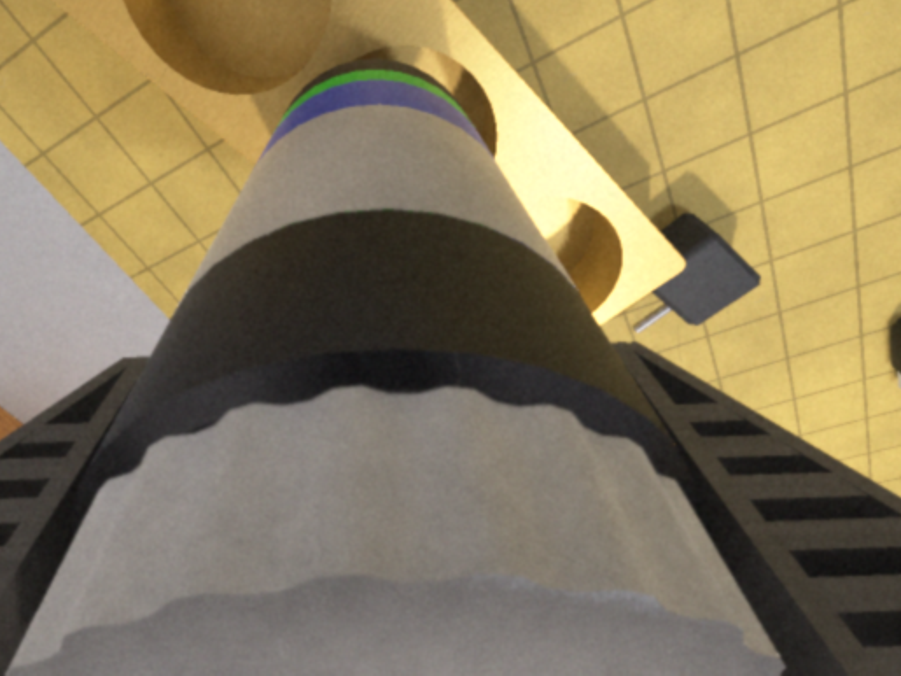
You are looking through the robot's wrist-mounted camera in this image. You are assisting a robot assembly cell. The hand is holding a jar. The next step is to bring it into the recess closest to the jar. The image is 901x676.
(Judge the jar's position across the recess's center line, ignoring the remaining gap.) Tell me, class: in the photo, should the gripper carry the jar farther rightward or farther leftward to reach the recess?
It should carry it farther rightward.

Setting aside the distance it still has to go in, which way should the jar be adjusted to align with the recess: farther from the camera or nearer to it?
Nearer

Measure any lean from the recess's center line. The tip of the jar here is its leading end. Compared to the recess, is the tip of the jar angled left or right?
Left.

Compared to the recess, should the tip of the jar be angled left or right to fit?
Right.
